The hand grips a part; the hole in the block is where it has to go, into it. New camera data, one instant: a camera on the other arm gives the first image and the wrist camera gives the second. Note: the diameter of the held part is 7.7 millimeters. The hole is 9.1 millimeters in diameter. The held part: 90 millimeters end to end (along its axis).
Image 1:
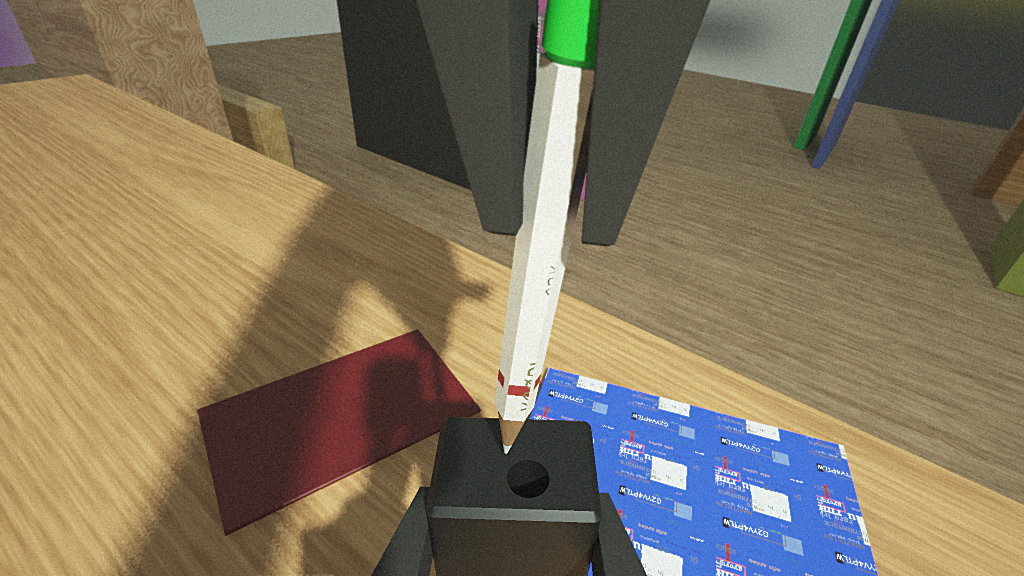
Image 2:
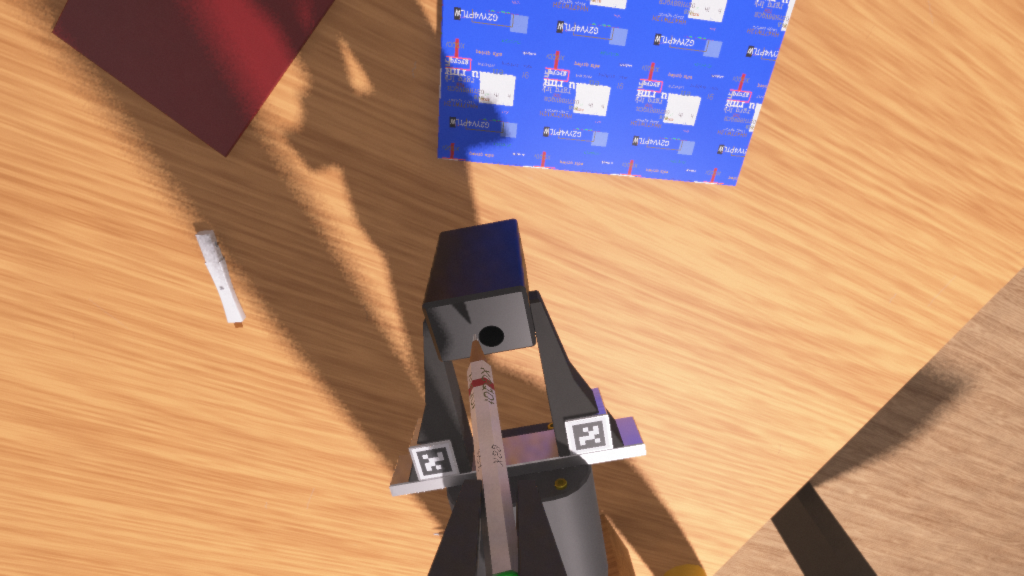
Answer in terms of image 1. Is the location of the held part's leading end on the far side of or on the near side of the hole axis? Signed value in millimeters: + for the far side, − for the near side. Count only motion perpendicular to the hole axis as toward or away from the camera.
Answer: 4.0
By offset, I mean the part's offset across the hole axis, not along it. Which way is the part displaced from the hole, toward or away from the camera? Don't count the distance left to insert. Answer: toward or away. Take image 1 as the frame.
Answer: away
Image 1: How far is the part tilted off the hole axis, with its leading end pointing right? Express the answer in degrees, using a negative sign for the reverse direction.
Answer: -5
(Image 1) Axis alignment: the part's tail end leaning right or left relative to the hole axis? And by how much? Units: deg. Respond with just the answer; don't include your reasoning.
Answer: 5° right
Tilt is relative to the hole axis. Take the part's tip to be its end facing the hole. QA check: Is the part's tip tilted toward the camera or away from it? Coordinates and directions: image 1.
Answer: The tip is tilted 6° away from the camera.
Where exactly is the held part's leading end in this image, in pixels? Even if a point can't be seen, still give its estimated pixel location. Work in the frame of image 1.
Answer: (505, 452)
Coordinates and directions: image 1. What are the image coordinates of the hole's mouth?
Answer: (528, 478)
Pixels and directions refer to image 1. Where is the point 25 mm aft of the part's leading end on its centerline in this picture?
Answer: (518, 380)
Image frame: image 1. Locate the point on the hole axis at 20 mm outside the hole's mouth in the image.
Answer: (532, 416)
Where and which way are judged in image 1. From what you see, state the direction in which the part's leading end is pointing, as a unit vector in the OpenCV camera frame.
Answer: [-0.11, 0.74, 0.66]
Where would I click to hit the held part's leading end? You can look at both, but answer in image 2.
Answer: (474, 334)
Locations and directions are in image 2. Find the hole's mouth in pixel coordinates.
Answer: (491, 336)
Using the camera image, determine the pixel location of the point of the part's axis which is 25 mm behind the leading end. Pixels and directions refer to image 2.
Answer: (481, 387)
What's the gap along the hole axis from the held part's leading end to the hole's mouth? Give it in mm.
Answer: 3.3 mm
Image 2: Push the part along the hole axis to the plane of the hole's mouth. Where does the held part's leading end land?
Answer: (474, 329)
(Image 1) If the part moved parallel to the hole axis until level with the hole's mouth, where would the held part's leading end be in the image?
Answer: (505, 461)
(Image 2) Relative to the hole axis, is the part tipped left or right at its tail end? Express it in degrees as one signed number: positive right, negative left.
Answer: 6
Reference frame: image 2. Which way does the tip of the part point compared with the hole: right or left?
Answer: Left
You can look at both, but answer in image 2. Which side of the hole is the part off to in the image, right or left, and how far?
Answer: Left, 5.8 mm
